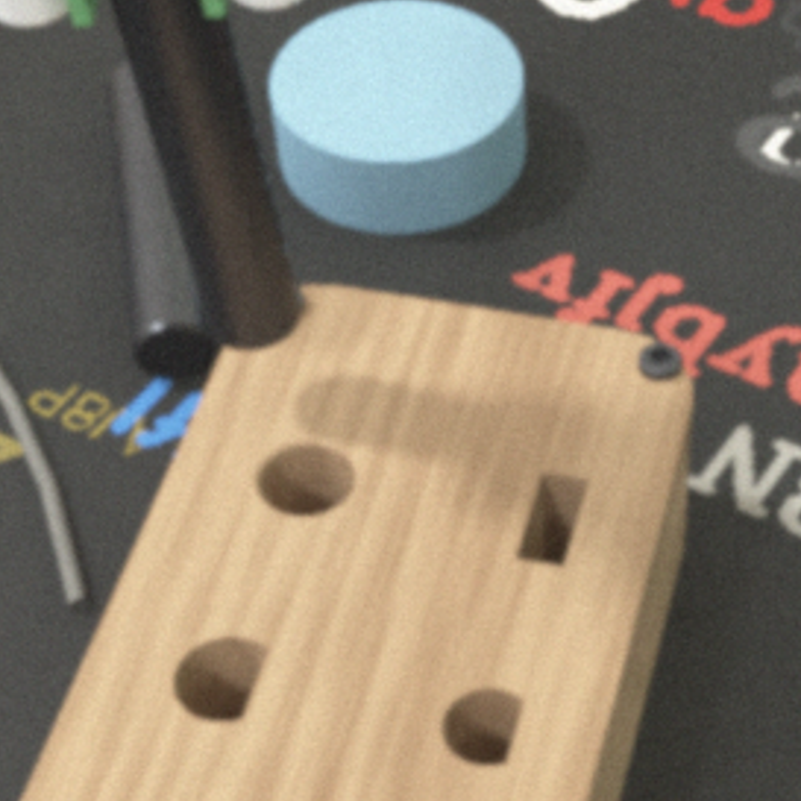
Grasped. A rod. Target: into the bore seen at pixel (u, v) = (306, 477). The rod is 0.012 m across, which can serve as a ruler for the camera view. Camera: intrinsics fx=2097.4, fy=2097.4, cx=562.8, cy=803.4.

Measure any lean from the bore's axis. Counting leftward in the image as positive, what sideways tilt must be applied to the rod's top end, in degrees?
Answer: -4°

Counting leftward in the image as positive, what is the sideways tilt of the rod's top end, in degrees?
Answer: 4°

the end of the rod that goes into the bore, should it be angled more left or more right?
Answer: left

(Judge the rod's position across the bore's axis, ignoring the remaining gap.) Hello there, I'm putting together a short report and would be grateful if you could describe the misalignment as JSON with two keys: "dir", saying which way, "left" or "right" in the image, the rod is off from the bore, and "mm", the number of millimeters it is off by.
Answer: {"dir": "left", "mm": 3.1}

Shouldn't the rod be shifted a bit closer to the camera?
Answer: Yes

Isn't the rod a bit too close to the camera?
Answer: No

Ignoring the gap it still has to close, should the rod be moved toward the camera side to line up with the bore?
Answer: Yes
